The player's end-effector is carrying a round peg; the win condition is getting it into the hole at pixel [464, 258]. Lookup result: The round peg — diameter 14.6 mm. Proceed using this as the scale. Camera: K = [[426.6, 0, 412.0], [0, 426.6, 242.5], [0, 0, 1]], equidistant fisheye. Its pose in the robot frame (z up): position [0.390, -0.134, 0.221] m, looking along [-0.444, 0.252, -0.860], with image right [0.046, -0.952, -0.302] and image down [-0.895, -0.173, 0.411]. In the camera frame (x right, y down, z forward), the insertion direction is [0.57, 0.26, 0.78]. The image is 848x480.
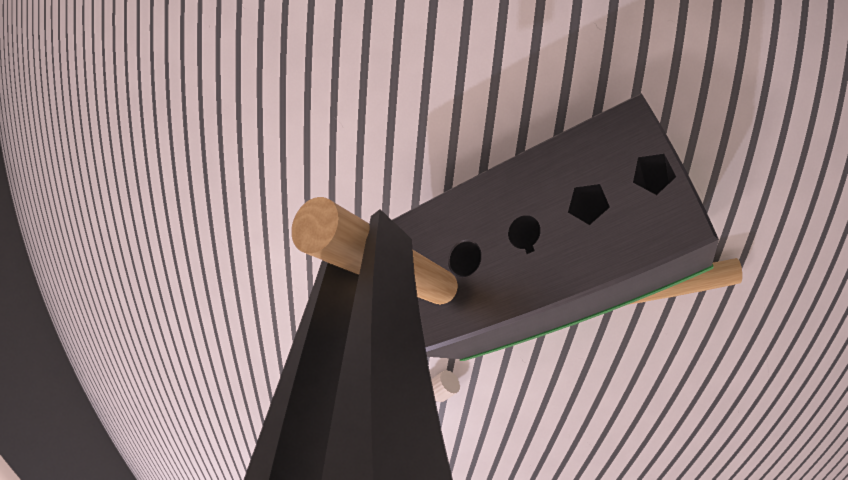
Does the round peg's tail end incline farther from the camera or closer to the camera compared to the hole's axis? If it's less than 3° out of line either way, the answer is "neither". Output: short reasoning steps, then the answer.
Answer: Leading end at [440, 287]
50 mm back along its center line: [383, 259]
If it were straight, that would be at [361, 259]
The difference has a component of 19.3 px closer to the camera
At about 2.27 px/mm, that's 19.3 / 2.27 = 8.5 mm
Its tail end leans asin(8.5 / 50) = 10° that way, so its leading end points farther from the camera
Final answer: closer

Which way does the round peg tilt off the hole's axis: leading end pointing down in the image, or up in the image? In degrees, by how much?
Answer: down, 4°

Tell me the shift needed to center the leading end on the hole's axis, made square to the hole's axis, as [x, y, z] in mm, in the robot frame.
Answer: [12.6, -3.1, -7.8]

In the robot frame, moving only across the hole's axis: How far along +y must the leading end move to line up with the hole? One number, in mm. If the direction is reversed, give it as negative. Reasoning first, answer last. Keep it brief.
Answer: Move down in the image ≈ -15.1 mm, along [-0.83, 0.19, 0.52]
Move farther from the camera ≈ -0.2 mm, along [-0.06, 0.90, -0.44]
y: -15.1 × 0.19 + -0.2 × 0.9 = -3.0 mm
Final answer: -3.0

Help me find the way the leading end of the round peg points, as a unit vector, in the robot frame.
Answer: [-0.60, -0.23, -0.76]

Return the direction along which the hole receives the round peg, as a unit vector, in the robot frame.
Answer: [-0.55, -0.40, -0.73]

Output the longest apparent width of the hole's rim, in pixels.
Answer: 36 px

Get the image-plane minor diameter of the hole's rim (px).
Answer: 30 px

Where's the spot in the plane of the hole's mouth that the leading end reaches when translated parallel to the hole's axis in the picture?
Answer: [450, 290]
